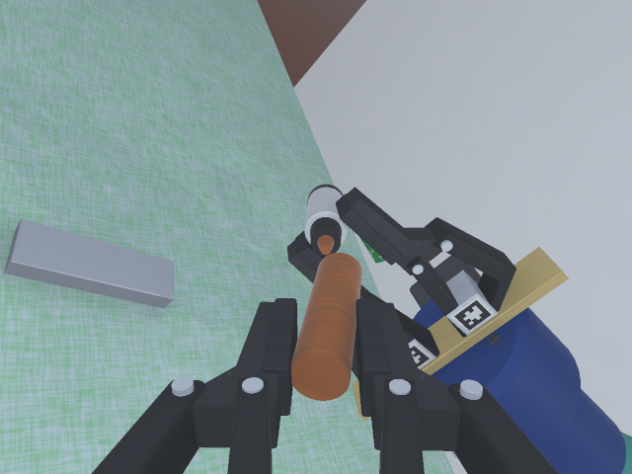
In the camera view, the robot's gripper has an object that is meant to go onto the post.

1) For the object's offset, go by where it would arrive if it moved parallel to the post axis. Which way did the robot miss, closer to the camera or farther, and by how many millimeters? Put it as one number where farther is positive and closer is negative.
+2.5 mm

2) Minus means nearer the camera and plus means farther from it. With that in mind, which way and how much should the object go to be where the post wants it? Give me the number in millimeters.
-2.5 mm

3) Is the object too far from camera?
Yes

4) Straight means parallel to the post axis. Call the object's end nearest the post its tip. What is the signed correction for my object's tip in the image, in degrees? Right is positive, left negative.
-7°

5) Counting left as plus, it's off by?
-4.8 mm

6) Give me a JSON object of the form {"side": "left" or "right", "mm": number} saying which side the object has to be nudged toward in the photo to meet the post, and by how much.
{"side": "left", "mm": 4.8}

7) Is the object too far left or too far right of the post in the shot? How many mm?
Right, 4.8 mm

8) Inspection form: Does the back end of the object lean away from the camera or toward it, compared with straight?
The back end leans 2° away from the camera.

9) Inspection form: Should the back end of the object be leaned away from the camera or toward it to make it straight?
The back end should be leaned 2° toward the camera.

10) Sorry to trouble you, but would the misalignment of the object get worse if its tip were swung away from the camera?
No
